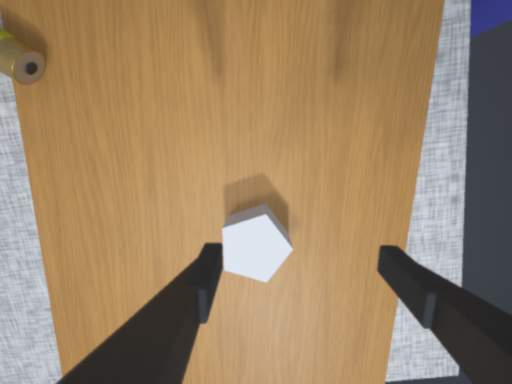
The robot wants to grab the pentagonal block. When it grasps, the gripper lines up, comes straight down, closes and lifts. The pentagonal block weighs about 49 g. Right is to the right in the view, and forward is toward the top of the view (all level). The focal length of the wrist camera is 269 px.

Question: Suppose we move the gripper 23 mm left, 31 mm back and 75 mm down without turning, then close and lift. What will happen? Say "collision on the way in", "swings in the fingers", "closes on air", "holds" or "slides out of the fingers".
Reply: holds

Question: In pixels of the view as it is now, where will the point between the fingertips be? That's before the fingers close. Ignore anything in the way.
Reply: (254, 248)
